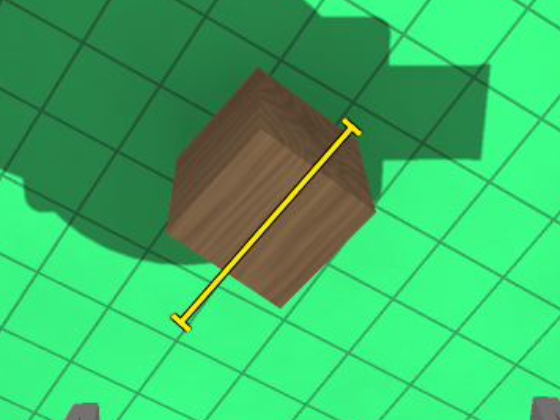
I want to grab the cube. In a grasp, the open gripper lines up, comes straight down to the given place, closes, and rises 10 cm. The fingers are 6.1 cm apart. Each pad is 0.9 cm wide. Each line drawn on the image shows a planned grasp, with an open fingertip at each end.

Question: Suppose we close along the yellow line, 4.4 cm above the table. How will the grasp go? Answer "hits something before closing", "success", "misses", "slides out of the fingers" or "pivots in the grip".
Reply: misses
